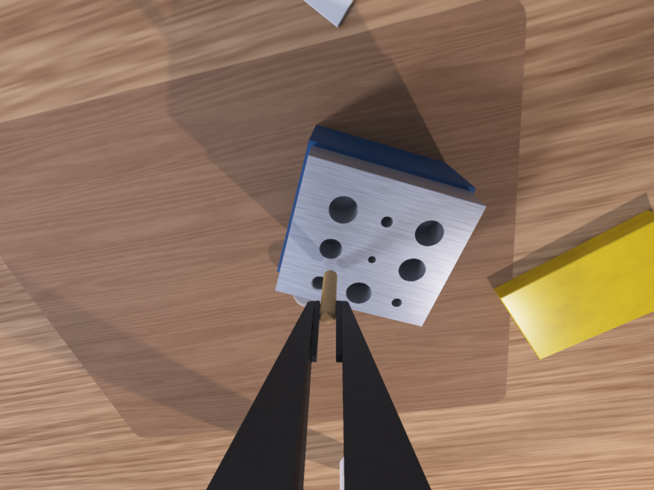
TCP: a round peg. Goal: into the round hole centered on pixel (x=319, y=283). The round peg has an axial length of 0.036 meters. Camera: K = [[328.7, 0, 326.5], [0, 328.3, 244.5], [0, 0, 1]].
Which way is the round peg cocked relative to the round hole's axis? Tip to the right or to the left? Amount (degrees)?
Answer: 1° right
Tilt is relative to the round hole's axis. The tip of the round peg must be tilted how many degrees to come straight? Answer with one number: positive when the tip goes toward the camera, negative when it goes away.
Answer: +2°
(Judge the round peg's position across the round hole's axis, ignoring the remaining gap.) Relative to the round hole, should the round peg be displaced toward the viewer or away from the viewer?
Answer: Away from the viewer
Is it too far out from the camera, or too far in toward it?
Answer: Too far in toward the camera, 10 mm.
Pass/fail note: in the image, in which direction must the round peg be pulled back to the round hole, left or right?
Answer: Left
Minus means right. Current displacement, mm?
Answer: -6 mm
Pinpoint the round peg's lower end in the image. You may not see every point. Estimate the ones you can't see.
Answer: [330, 275]
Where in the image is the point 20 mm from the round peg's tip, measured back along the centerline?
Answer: [328, 297]
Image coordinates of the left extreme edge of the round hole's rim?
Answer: [312, 282]
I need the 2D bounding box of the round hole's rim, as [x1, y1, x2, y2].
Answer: [312, 277, 327, 289]
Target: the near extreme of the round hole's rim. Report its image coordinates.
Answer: [320, 277]
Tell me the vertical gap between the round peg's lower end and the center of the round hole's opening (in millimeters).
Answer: 7
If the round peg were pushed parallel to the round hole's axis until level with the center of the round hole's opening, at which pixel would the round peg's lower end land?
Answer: [330, 268]
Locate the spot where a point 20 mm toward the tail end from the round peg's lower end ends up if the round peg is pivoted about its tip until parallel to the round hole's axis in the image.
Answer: [329, 298]
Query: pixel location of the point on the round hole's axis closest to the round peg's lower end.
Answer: [319, 290]
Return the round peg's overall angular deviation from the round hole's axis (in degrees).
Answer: 2
